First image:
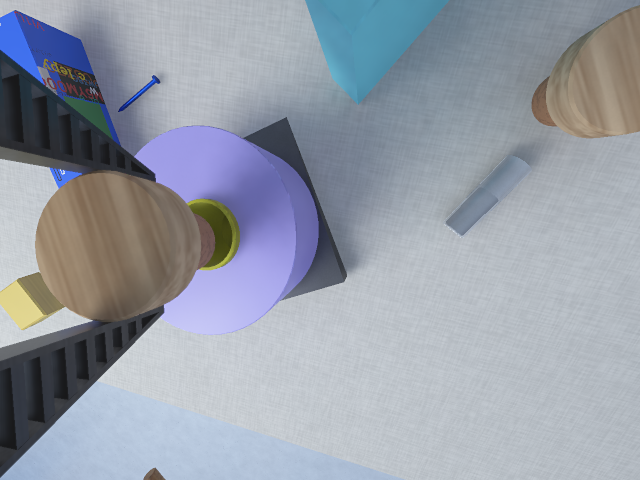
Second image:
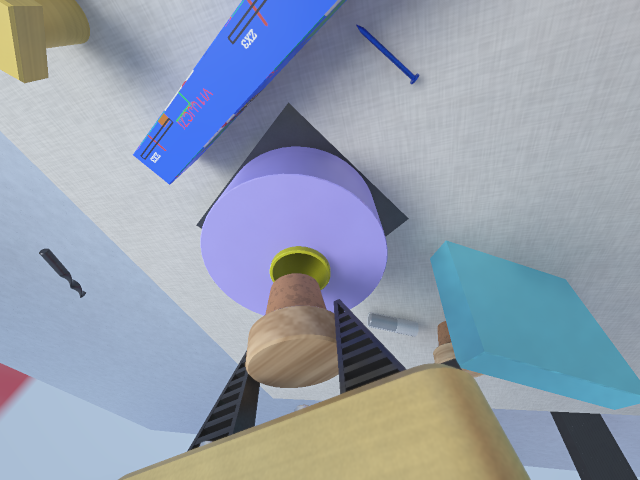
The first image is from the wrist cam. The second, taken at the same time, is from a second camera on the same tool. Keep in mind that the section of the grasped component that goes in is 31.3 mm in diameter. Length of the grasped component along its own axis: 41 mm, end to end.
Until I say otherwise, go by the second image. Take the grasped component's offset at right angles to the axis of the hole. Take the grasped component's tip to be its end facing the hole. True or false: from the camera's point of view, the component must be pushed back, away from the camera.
False
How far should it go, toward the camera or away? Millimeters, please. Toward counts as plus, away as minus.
+1 mm
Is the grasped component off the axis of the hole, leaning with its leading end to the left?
yes
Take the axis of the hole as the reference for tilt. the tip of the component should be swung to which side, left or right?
right
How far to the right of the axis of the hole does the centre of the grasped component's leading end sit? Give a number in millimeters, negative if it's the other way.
-2
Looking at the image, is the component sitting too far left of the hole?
Yes
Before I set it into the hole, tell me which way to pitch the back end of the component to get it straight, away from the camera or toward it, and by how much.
Toward the camera by 3°
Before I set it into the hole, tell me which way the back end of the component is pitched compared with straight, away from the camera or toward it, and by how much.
Away from the camera by 3°
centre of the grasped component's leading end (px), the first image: (186, 242)
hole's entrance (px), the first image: (202, 235)
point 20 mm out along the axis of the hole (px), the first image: (170, 239)
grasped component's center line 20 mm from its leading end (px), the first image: (153, 244)
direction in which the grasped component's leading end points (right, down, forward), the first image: [0.09, -0.02, 1.00]
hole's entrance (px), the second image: (300, 274)
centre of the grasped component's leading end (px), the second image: (295, 290)
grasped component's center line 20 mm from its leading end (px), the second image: (297, 322)
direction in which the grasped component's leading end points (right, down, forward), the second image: [-0.12, -0.62, 0.77]
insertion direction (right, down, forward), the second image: [0.02, -0.57, 0.82]
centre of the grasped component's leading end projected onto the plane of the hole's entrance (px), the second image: (297, 276)
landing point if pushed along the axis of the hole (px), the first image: (203, 239)
